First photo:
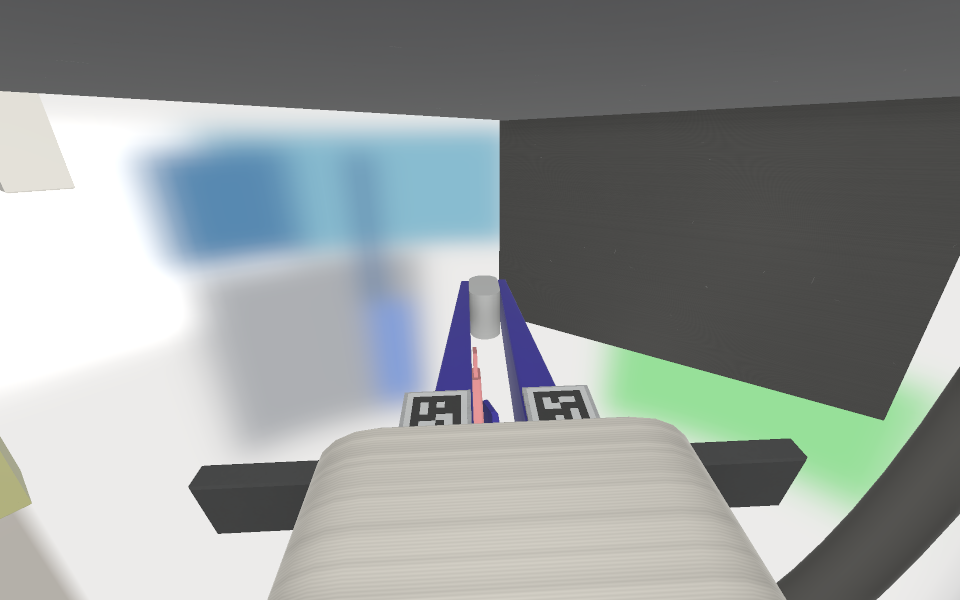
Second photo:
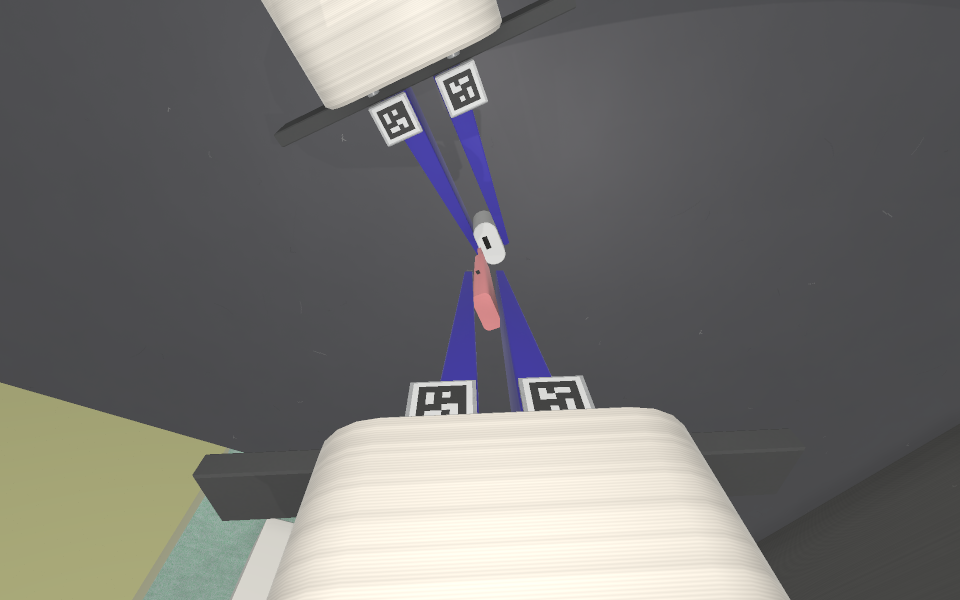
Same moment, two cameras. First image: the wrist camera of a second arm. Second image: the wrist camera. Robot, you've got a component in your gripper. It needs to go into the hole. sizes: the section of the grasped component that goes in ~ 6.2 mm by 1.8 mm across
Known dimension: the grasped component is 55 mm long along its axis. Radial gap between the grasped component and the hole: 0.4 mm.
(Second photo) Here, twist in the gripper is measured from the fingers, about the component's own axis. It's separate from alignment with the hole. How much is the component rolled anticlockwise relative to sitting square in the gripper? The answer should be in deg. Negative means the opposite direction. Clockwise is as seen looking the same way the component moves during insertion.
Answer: 20
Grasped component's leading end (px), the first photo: (474, 350)
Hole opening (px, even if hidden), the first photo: (482, 328)
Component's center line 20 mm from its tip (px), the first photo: (476, 388)
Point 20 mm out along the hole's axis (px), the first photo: (483, 368)
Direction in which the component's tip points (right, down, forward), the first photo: [-0.02, -0.93, -0.38]
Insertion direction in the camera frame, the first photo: [-0.02, -0.93, -0.38]
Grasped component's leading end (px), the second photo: (481, 253)
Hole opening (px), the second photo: (486, 242)
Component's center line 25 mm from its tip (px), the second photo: (483, 276)
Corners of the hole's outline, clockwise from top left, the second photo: (481, 237), (486, 236), (491, 247), (486, 249)
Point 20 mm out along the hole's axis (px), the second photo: (488, 259)
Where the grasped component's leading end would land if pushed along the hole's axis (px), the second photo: (480, 244)
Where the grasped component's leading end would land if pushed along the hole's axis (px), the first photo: (474, 328)
